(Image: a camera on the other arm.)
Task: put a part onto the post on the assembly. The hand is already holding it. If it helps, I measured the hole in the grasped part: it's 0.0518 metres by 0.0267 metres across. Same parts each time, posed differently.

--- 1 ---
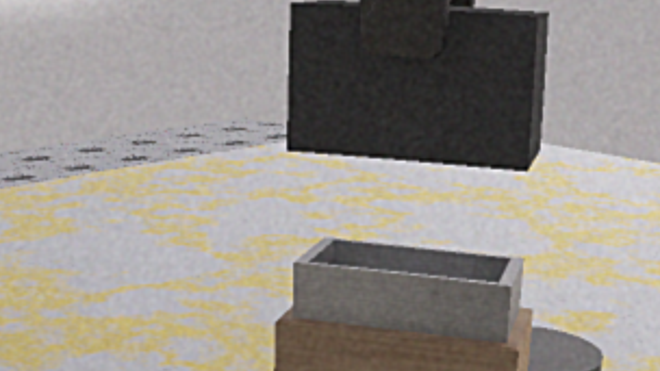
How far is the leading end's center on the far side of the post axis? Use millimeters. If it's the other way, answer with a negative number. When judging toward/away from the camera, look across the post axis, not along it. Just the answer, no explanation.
0

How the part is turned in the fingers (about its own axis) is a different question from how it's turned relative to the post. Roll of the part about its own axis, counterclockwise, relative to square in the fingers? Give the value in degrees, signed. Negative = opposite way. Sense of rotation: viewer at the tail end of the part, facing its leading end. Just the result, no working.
0

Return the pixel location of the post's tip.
[412, 259]

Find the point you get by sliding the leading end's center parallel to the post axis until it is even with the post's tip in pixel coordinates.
[412, 259]

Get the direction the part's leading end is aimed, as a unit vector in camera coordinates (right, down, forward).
[-0.03, 0.95, 0.30]

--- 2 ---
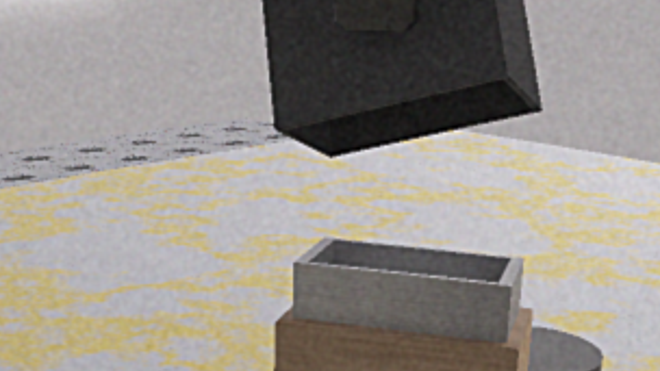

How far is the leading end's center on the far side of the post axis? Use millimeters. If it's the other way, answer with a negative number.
-5

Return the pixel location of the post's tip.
[412, 259]

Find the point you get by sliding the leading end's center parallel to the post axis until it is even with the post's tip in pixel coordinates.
[403, 265]

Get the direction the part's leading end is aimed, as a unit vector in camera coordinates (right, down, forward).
[0.10, 0.98, -0.15]

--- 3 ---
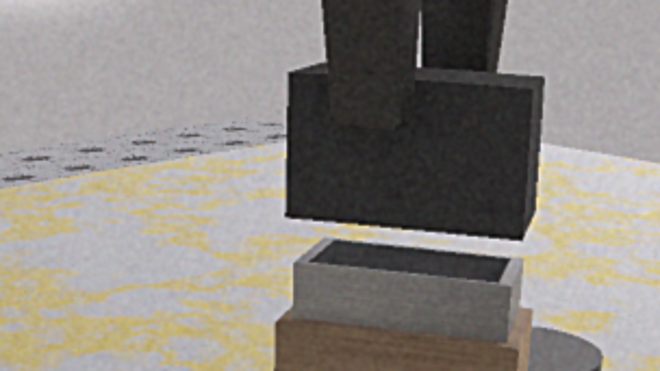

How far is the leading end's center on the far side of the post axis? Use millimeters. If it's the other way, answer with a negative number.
0

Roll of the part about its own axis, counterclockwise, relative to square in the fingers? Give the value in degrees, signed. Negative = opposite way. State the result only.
+17

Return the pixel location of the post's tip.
[412, 259]

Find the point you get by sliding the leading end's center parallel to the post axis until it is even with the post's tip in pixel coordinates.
[412, 259]

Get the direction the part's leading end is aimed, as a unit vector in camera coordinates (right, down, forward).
[-0.02, 0.95, 0.30]

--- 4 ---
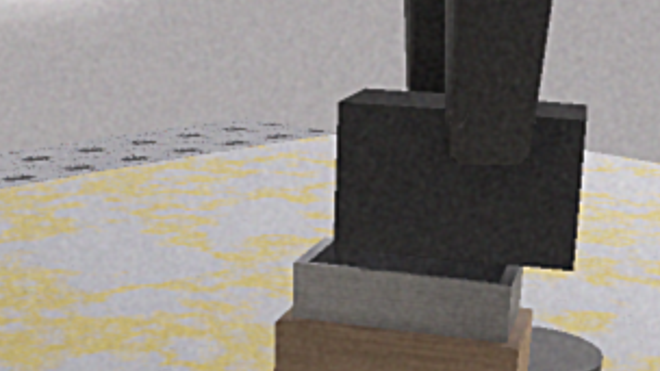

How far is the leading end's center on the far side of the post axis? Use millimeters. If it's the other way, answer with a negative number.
-1

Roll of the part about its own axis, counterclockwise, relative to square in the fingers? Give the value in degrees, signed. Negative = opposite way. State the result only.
-20

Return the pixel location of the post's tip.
[412, 259]

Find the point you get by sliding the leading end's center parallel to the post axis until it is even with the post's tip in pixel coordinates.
[458, 264]

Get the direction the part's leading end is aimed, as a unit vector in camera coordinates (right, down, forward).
[-0.03, 0.95, 0.30]
